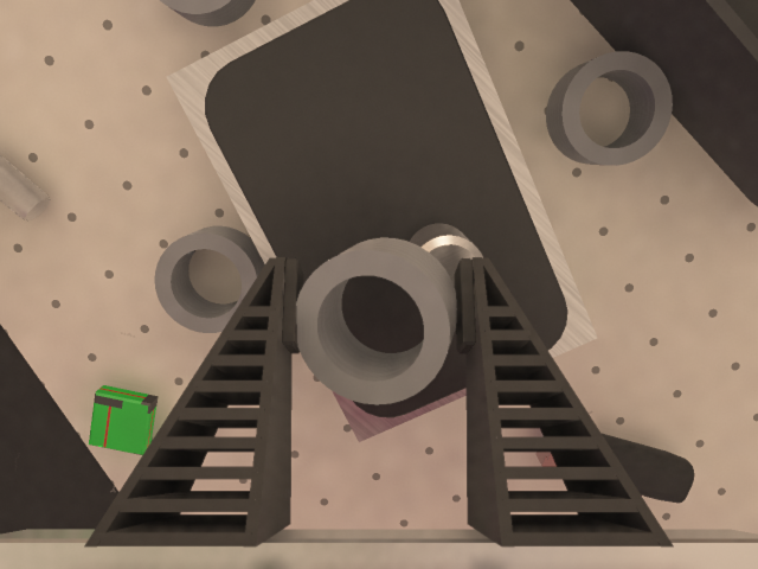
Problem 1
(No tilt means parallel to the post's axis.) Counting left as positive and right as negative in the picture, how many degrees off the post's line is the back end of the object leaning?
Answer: 13°
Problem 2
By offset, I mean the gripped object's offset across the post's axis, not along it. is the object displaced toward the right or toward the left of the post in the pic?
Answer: toward the left
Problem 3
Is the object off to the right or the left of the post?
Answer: It's off to the left.
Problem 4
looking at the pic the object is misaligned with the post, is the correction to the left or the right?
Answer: to the right
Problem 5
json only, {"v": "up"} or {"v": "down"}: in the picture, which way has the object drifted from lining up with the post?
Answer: {"v": "down"}
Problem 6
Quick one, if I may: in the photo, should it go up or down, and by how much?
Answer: Up, 4.1 mm
